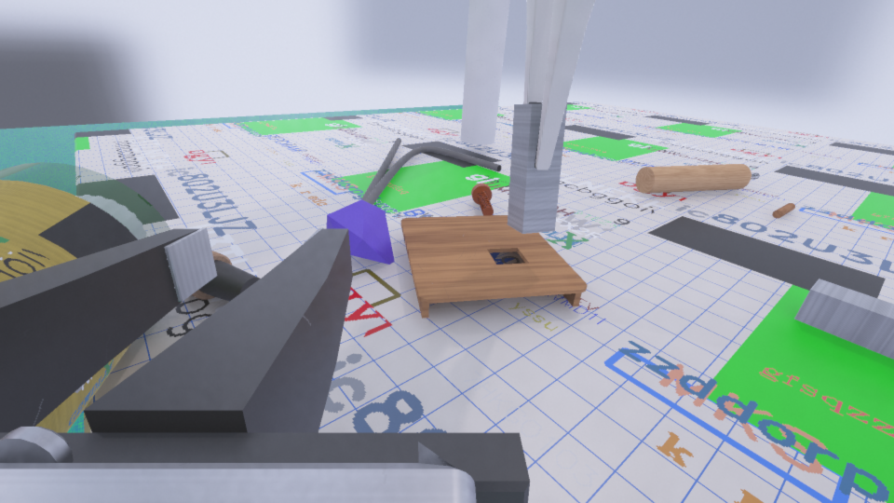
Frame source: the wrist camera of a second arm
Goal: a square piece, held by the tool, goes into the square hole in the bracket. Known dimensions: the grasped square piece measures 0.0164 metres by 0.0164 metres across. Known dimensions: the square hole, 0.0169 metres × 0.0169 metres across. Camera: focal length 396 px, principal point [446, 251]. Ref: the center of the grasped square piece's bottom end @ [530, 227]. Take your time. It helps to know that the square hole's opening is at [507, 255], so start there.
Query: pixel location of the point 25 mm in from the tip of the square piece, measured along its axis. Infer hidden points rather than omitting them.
[534, 174]
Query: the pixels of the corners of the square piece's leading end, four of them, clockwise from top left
[507, 224], [537, 222], [554, 231], [522, 233]
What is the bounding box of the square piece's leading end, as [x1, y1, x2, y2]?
[507, 222, 554, 233]
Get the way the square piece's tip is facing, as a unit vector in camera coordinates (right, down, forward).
[-0.01, 0.94, 0.33]
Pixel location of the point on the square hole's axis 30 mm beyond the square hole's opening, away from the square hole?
[514, 199]
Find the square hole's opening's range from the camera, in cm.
20.4 cm
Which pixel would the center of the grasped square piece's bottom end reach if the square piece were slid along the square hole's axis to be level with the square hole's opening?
[524, 262]
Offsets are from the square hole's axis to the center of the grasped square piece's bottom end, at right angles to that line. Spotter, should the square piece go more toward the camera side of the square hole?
No
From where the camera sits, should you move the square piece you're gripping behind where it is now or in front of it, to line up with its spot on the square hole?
Behind
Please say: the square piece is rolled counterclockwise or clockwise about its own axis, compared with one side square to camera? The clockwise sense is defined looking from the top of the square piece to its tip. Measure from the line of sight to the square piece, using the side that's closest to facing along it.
counterclockwise
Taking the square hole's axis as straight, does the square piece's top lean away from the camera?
yes
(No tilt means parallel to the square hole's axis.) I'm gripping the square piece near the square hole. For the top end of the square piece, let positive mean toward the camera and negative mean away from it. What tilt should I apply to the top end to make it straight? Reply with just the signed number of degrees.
7
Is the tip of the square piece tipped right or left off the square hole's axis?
right
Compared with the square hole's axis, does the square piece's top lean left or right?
left
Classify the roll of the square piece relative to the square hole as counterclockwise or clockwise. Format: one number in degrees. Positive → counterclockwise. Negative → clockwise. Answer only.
5
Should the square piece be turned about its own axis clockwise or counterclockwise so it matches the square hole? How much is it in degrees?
5 degrees clockwise
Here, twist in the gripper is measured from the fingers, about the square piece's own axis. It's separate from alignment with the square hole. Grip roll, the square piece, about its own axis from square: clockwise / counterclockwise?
counterclockwise
